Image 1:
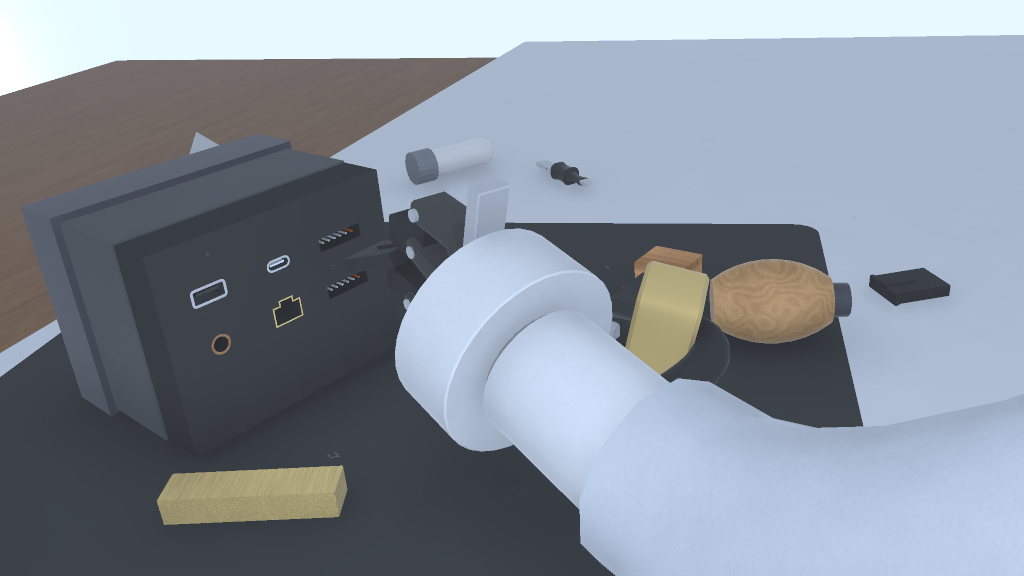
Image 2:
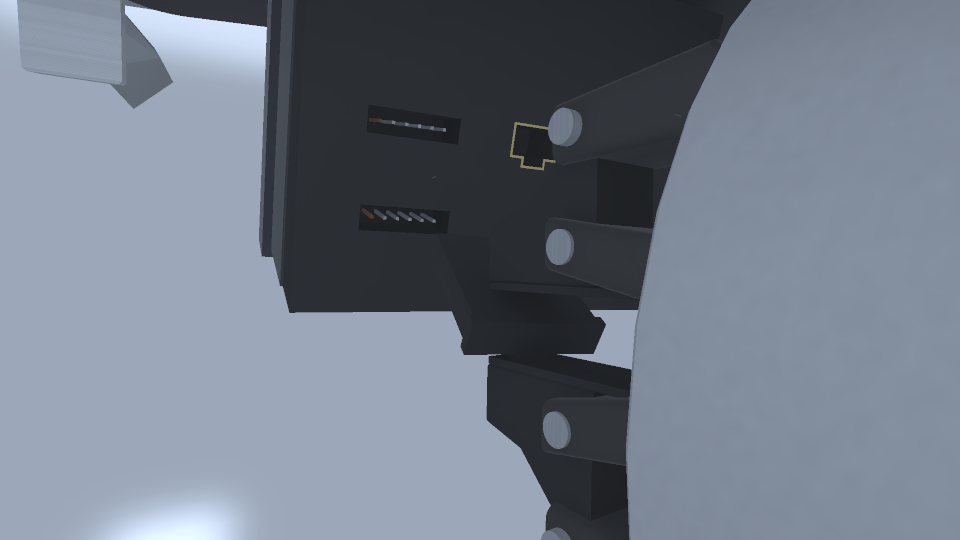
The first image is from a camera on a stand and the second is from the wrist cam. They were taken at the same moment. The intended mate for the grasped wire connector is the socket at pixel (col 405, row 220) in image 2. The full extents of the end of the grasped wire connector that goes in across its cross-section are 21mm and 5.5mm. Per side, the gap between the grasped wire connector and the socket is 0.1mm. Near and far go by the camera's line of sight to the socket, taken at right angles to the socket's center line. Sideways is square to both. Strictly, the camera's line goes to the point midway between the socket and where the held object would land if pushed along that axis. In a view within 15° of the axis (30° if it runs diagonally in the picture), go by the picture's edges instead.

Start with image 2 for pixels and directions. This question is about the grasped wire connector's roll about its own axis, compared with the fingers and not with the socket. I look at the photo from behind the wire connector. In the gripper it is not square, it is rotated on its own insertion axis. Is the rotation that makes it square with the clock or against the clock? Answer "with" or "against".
against
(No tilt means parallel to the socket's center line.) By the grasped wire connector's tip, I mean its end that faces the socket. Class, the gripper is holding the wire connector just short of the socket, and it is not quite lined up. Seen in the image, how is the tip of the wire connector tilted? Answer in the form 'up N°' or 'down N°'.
up 17°
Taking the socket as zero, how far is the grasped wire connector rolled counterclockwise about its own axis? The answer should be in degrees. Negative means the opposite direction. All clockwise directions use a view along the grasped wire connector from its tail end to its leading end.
0
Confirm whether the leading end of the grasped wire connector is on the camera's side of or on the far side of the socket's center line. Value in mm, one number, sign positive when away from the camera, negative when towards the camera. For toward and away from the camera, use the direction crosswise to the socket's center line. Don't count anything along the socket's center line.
8
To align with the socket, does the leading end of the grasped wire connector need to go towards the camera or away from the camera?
towards
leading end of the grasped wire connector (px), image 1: (364, 256)
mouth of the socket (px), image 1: (340, 237)
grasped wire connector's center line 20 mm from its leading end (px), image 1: (398, 251)
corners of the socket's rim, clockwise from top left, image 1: (318, 239), (358, 222), (360, 235), (320, 252)
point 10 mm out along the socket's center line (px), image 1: (355, 242)
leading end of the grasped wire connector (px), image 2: (484, 248)
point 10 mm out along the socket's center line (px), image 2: (418, 228)
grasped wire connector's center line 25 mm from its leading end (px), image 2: (530, 327)
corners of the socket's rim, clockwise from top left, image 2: (360, 204), (449, 211), (447, 235), (358, 230)
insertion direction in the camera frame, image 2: [-0.40, -0.26, 0.88]
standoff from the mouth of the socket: 26 mm
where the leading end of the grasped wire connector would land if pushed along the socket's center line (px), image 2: (440, 224)
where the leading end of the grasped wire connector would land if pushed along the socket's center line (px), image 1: (323, 243)
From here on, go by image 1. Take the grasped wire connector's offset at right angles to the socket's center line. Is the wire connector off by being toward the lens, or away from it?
Toward the lens, 7 mm.
